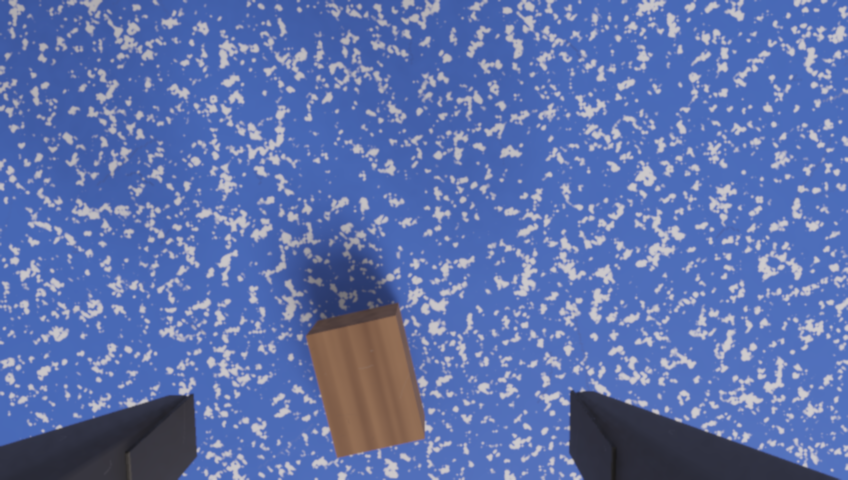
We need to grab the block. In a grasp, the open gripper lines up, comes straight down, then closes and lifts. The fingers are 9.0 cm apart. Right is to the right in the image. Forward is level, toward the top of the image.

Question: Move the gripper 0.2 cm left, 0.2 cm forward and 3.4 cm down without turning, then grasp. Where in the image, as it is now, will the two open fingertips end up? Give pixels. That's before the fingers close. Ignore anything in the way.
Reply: [235, 369] and [531, 367]

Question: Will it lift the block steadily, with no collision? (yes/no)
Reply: yes

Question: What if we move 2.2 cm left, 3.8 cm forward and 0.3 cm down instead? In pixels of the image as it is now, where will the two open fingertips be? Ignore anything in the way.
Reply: [102, 267] and [478, 264]

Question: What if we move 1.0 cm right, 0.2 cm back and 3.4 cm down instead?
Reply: [276, 380] and [570, 377]

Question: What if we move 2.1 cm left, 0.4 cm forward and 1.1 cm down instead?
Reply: [131, 389] and [476, 386]
